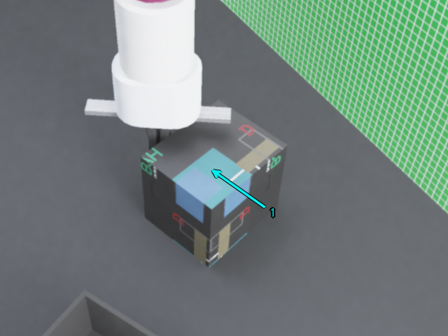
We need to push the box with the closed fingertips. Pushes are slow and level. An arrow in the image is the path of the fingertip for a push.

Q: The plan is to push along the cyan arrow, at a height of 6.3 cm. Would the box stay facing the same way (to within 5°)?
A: Yes
